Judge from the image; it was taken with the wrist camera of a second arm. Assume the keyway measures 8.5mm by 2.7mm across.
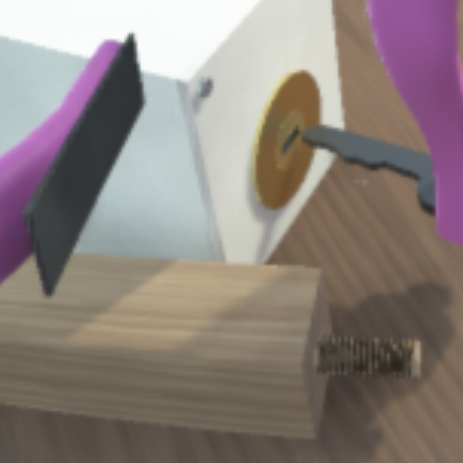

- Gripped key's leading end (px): [303, 135]
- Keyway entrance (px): [290, 140]
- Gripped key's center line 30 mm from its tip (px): [426, 170]
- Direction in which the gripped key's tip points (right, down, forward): [-0.92, -0.23, 0.32]
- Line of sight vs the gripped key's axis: 65 degrees
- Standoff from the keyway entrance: 1.1 mm
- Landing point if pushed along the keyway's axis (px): [299, 133]

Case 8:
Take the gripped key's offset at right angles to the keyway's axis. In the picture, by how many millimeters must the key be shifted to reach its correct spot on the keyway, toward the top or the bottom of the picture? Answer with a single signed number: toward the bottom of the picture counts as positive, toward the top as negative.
+1.9 mm

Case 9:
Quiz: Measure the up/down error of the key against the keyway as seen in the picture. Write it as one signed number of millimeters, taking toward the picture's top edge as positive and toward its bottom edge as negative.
+1.9 mm

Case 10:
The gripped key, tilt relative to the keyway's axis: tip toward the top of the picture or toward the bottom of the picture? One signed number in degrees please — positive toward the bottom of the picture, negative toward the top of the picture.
-2

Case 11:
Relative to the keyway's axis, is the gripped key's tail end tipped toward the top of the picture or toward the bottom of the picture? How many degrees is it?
Down, 2 degrees

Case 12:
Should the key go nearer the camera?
Yes

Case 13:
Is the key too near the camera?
No

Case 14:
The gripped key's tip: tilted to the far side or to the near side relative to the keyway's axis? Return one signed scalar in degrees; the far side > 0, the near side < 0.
+2

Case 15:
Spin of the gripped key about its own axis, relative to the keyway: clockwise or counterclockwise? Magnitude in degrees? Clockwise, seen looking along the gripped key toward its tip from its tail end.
Hard to tell from this view: probably between 7 degrees clockwise and 34 degrees counterclockwise. I'd look again from closer, or from another side.
